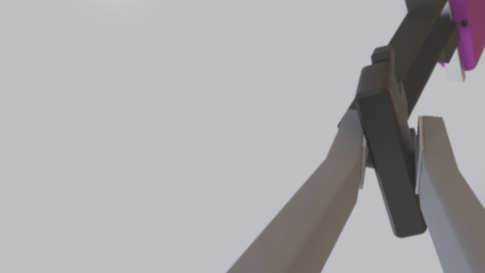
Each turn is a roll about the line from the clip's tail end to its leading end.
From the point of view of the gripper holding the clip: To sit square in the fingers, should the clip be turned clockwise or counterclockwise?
Clockwise

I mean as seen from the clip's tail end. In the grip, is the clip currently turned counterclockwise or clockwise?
Counterclockwise

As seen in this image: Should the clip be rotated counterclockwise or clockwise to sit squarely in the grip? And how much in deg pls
19 degrees clockwise

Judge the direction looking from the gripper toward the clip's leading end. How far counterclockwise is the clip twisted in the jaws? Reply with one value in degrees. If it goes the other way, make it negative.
19
